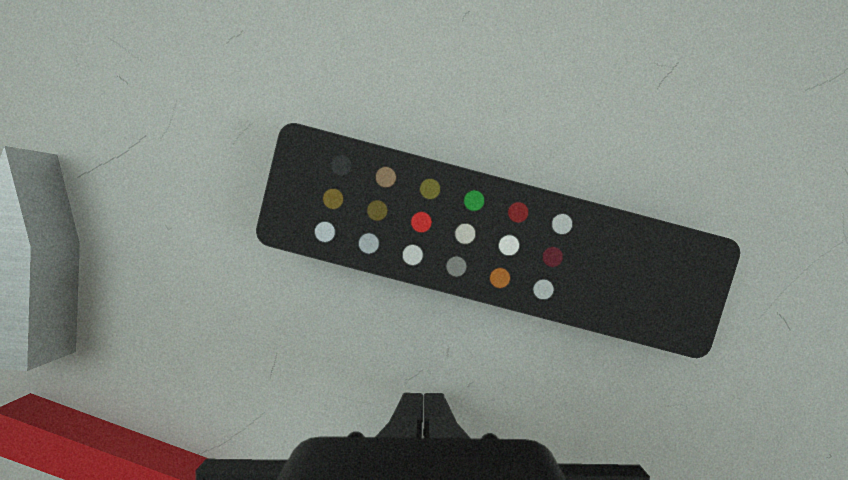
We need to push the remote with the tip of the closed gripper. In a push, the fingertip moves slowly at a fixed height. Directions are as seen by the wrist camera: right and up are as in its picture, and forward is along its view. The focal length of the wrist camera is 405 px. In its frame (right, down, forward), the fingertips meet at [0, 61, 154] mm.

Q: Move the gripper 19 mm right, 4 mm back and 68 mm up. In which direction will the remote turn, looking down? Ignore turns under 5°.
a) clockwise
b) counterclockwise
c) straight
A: a

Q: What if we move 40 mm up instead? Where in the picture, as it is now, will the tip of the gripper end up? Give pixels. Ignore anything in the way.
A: [423, 296]
